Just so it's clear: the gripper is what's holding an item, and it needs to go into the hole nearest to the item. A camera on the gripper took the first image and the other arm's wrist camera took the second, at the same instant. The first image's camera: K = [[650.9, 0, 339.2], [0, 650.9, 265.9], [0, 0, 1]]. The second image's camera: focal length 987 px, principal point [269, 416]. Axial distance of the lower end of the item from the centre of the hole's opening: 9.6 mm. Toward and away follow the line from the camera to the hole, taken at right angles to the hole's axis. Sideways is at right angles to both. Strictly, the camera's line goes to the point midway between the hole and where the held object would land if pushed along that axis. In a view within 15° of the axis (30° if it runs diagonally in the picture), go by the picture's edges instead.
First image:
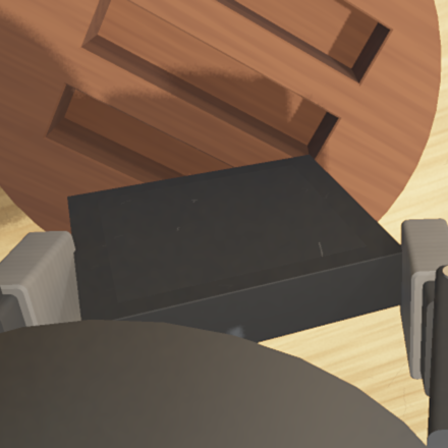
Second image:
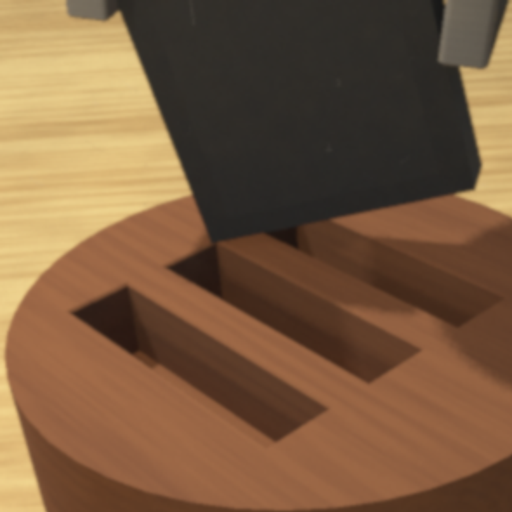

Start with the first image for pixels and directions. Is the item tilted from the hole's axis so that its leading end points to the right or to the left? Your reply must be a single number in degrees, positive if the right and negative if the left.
-16

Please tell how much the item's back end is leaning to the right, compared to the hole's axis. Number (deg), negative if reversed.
+16

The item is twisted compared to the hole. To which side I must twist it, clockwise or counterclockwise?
Clockwise

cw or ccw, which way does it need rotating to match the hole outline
cw

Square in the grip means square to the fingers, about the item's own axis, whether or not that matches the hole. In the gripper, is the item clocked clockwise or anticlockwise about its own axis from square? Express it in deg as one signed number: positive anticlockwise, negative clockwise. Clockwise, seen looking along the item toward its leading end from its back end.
-1
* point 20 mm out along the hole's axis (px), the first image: [163, 199]
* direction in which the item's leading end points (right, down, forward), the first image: [-0.38, -0.47, 0.80]
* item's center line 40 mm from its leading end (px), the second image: [283, 18]
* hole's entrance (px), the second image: [368, 258]
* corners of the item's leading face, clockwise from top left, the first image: [67, 196], [309, 154], [311, 197], [79, 243]

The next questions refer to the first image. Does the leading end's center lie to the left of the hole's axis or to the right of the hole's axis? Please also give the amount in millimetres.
right, 7.6 mm

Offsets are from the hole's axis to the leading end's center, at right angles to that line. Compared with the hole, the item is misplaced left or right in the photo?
Right
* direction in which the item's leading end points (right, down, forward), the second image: [0.32, 0.80, 0.50]
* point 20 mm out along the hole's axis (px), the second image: [368, 171]

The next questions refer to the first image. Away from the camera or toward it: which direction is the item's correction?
Toward the camera.

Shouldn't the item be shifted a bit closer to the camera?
Yes
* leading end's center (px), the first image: [198, 196]
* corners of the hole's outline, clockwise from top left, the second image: [249, 225], [296, 203], [505, 296], [457, 326]
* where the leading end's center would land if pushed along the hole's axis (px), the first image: [201, 182]
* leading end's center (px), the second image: [342, 206]
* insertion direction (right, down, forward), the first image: [-0.10, -0.48, 0.87]
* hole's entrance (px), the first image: [174, 168]
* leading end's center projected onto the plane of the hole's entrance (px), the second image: [343, 246]

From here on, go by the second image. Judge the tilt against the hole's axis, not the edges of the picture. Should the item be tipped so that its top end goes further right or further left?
right

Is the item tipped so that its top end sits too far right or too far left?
left
